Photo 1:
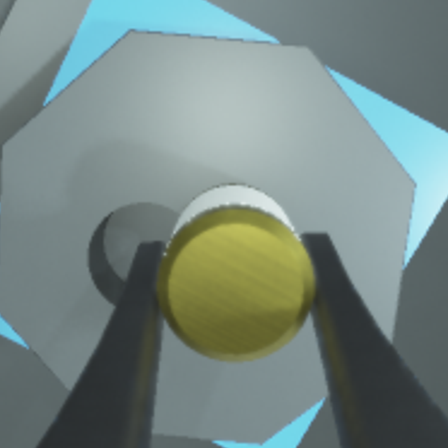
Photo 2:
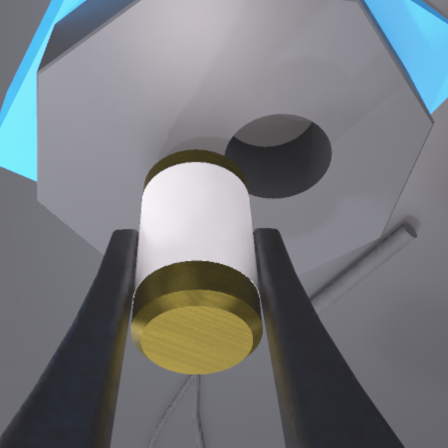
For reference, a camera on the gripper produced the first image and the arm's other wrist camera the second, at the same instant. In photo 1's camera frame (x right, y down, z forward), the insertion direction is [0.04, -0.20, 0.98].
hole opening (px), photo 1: (145, 259)
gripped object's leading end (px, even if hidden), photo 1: (232, 239)
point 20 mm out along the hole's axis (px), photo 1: (133, 280)
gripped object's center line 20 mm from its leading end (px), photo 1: (233, 258)
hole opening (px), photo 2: (277, 158)
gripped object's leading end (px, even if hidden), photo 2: (195, 185)
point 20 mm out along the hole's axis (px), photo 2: (287, 214)
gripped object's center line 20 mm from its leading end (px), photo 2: (196, 244)
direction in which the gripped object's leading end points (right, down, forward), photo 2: [0.00, -0.62, 0.78]
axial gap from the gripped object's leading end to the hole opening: 5 mm
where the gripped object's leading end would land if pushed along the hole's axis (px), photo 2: (195, 172)
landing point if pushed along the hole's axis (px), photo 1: (232, 236)
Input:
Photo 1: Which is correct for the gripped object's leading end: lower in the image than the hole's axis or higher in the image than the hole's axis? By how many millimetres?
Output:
6 mm higher
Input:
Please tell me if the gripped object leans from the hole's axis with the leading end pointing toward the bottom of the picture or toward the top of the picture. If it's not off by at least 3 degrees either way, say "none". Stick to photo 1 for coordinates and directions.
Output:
none
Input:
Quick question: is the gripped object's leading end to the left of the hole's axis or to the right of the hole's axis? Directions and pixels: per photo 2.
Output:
left
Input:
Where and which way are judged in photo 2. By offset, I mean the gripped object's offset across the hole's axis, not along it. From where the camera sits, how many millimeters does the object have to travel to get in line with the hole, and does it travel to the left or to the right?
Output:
21 mm, to the right
